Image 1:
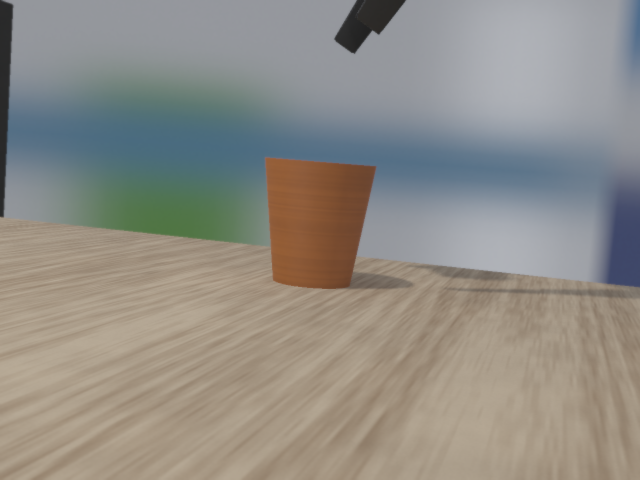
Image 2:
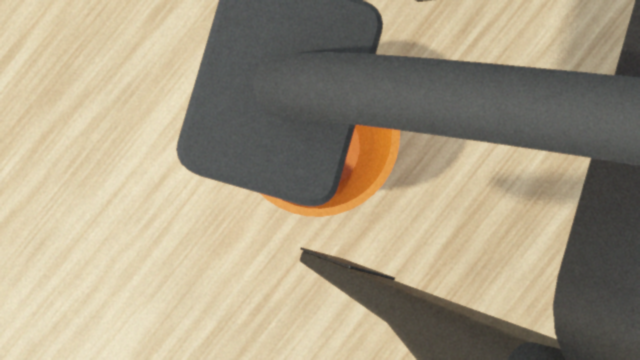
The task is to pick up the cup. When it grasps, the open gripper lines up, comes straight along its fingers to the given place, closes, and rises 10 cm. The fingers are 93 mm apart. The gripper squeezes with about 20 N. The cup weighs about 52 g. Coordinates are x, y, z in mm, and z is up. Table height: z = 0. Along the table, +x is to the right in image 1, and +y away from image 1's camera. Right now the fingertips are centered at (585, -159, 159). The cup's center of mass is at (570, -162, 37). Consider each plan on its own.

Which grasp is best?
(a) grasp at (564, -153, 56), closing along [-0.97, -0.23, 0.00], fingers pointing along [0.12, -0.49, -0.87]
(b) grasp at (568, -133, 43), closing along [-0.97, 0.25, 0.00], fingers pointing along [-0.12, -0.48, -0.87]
(a)

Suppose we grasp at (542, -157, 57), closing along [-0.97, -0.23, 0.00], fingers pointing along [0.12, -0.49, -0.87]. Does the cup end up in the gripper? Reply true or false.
false

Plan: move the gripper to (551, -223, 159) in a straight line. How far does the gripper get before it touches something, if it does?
All the way

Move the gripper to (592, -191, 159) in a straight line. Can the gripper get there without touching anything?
Yes.

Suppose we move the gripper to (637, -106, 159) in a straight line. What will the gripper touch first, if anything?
Nothing

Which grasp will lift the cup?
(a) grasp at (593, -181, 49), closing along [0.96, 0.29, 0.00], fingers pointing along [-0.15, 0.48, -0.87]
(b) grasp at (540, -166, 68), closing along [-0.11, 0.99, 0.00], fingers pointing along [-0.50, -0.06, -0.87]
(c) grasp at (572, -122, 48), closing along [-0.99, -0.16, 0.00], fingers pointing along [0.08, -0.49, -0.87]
(b)
